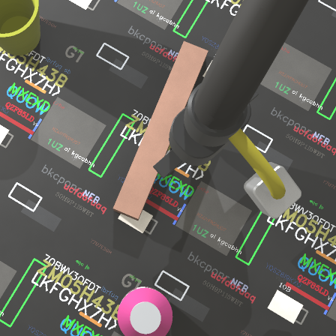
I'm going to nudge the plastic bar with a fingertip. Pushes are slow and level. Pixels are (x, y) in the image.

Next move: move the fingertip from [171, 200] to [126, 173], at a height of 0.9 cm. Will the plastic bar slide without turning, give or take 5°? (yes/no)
no
